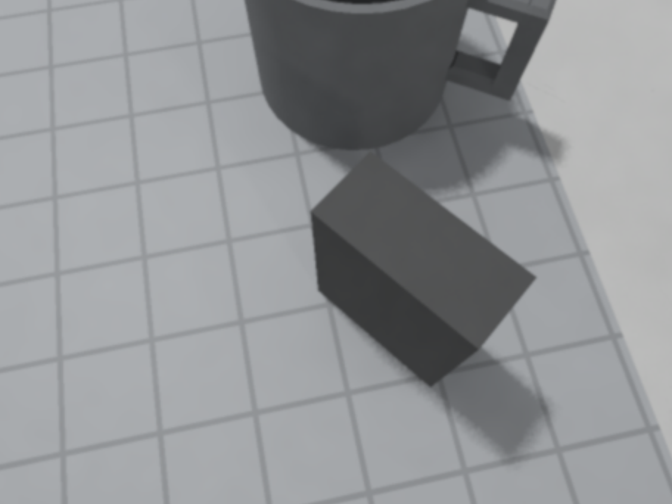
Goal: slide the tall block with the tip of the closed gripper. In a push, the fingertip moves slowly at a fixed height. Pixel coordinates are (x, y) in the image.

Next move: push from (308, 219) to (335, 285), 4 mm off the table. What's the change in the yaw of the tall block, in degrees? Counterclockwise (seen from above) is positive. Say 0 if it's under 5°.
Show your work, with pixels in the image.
In the image, it goes mostly down.
The center of mass is at (404, 285). Projected to the push's height, it's at (394, 311).
The push's line passes left of the center of mass.
Pushing down, left of the center of mass, turns it counterclockwise.
Answer: 15
